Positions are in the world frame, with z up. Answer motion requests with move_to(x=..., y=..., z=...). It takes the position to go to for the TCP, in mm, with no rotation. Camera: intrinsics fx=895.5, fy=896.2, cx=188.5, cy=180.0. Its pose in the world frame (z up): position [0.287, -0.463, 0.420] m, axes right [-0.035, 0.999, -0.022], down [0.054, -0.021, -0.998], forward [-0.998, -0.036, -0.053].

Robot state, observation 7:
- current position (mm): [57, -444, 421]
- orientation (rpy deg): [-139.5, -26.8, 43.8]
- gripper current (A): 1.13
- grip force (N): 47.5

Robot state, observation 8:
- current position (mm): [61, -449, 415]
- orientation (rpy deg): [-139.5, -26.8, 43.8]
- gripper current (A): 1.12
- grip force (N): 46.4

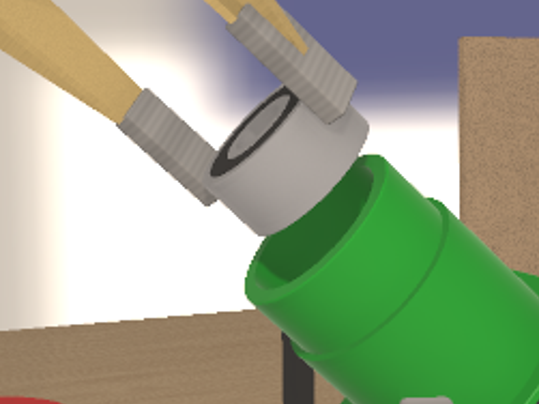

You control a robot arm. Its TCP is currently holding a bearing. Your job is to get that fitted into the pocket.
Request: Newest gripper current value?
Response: 1.12 A
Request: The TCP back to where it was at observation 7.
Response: move_to(x=57, y=-444, z=421)
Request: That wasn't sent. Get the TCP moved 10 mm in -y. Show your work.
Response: Now at [61, -449, 415]
Move by [0, -10, 0]
x: 61 + 0 = 61
y: -449 - 10 = -459
z: 415 + 0 = 415
Answer: move_to(x=61, y=-459, z=415)
